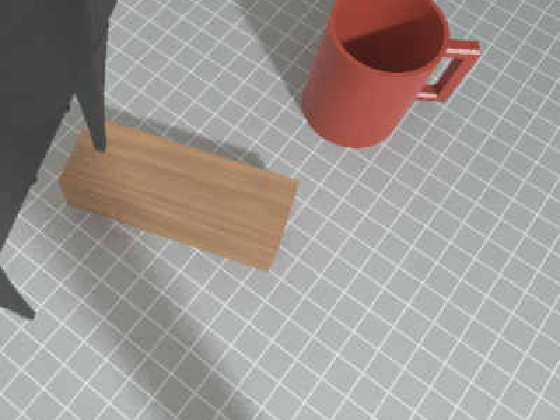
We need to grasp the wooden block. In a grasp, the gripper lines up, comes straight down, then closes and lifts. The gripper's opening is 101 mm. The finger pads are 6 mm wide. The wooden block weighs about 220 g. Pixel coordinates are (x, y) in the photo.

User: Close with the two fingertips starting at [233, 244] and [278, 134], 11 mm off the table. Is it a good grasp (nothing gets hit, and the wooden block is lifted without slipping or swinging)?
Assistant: No.
